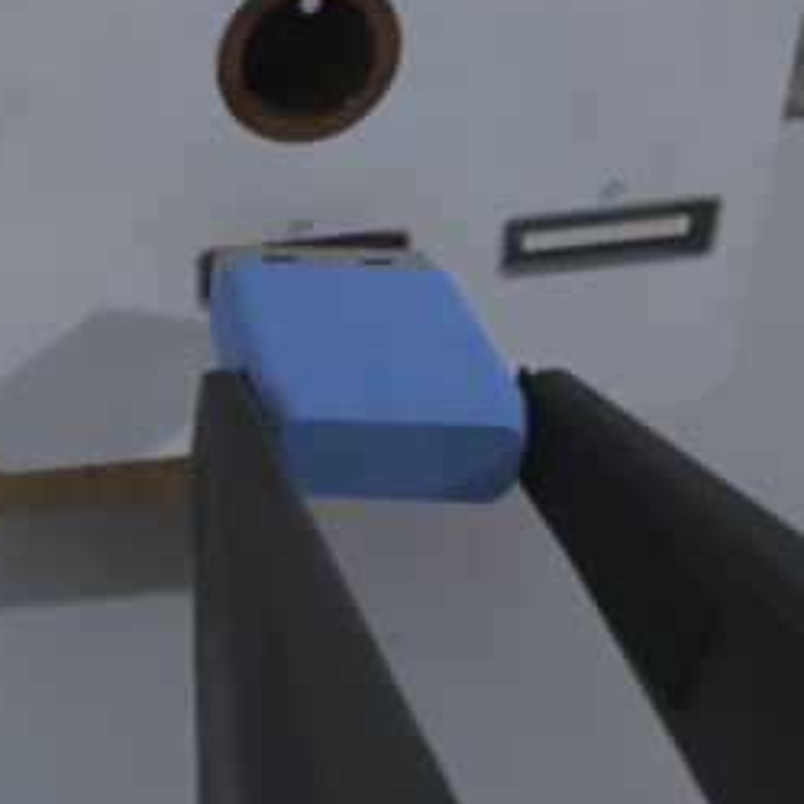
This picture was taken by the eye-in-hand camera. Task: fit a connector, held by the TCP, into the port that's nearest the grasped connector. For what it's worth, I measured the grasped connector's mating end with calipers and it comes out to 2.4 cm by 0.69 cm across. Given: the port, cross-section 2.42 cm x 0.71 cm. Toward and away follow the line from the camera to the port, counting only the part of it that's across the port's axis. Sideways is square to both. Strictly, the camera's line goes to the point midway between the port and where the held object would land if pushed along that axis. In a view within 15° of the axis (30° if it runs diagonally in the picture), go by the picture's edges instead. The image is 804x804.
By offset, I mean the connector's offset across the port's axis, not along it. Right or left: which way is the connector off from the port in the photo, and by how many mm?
Right, 1.2 mm
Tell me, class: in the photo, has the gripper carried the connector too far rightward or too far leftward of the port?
It has carried it too far rightward.
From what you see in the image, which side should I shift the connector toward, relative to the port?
The left
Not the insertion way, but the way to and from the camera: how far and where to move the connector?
2.5 mm farther from the camera
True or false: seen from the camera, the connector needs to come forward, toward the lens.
False
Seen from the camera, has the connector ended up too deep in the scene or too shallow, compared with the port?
Too shallow
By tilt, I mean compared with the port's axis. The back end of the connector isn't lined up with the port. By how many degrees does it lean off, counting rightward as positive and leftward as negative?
-4°
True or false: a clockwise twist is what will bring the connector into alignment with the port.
False
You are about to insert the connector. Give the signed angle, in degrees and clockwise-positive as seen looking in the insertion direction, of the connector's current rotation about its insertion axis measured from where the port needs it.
+7°
